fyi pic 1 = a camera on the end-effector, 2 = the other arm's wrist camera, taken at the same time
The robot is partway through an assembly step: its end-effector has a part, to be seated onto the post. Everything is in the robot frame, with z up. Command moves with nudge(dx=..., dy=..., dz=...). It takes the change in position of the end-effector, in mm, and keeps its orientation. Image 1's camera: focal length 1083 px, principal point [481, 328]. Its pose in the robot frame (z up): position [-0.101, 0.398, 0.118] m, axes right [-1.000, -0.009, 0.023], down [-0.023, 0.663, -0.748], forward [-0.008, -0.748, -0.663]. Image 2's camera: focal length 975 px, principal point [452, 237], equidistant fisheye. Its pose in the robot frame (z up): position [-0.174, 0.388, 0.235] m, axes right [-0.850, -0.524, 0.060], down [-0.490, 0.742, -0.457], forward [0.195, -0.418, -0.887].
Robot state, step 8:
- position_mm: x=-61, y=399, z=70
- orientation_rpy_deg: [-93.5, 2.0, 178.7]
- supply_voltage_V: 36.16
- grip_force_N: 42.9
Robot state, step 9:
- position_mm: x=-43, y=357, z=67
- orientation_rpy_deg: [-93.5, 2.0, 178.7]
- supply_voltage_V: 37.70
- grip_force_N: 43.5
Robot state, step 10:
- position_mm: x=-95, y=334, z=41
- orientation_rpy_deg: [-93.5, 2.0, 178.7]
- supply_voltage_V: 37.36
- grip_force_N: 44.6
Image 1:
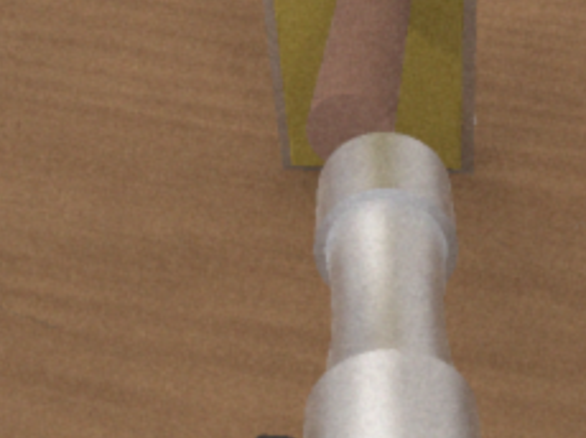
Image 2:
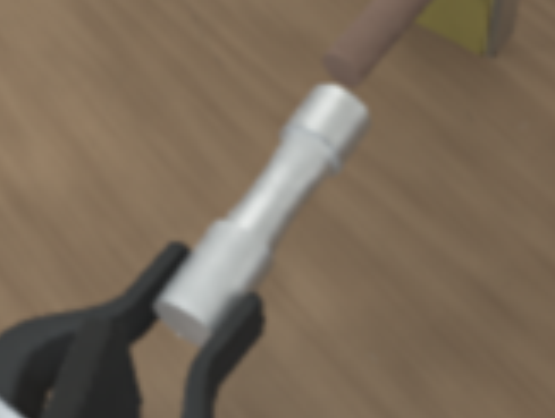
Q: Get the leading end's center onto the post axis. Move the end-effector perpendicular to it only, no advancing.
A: nudge(dx=5, dy=0, dz=4)
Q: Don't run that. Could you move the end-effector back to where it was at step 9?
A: nudge(dx=52, dy=23, dz=26)
